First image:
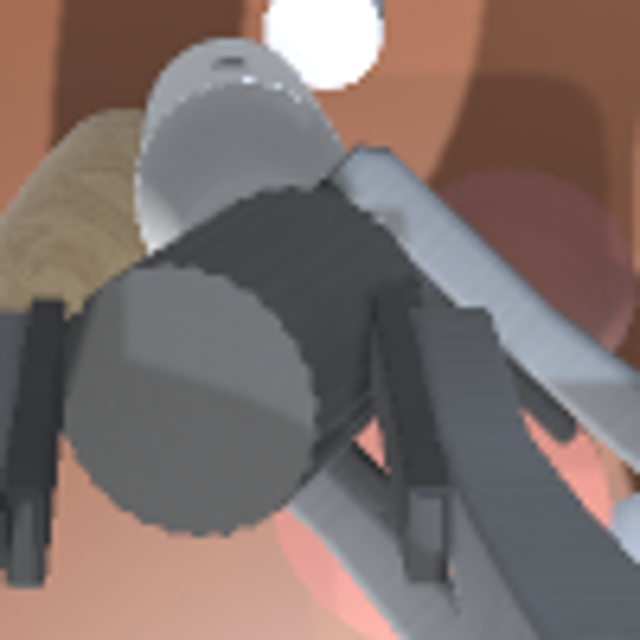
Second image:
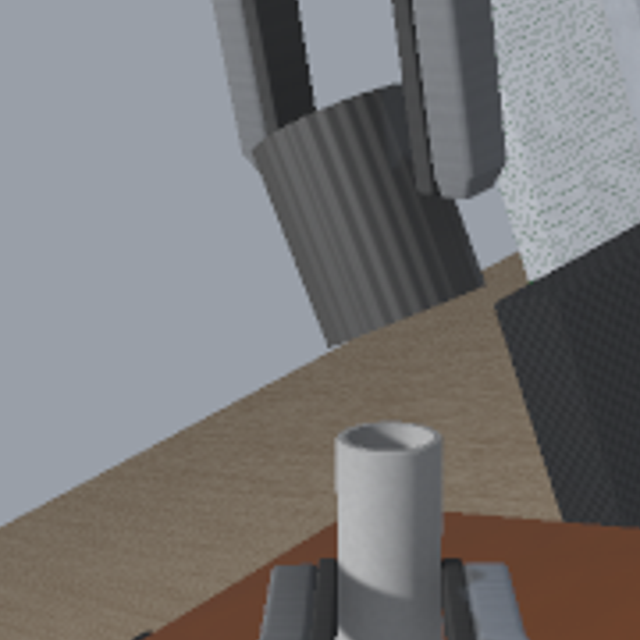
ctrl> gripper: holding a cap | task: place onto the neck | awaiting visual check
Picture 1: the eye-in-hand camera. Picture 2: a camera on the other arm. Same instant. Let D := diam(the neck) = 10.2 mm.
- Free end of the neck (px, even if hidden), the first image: [261, 282]
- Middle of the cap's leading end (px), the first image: [303, 310]
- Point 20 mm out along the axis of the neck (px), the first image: [272, 336]
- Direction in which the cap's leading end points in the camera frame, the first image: [0.41, -0.31, 0.86]
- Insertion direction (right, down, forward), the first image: [0.02, -0.21, 0.98]
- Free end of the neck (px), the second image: [389, 436]
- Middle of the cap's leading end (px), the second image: [406, 317]
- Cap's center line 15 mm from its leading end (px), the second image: [346, 156]
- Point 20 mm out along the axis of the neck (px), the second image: [389, 221]
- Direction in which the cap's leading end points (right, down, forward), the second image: [0.37, 0.91, 0.18]
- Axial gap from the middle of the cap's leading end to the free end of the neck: 11.7 mm
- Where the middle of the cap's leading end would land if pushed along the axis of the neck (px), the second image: [406, 441]
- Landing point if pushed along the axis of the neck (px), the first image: [295, 280]

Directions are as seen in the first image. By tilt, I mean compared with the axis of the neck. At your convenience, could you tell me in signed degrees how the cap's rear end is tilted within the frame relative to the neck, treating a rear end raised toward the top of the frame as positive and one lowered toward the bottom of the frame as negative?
-6.9°

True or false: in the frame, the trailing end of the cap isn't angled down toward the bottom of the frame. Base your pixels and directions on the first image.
False

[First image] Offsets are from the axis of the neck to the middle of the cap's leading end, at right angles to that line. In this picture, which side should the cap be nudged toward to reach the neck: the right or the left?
It should be nudged toward the left.

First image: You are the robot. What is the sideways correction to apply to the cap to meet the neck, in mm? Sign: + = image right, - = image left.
-2.1 mm

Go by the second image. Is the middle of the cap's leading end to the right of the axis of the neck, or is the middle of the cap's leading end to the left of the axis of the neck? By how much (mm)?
Right, 1.6 mm

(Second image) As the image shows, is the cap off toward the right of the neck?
Yes
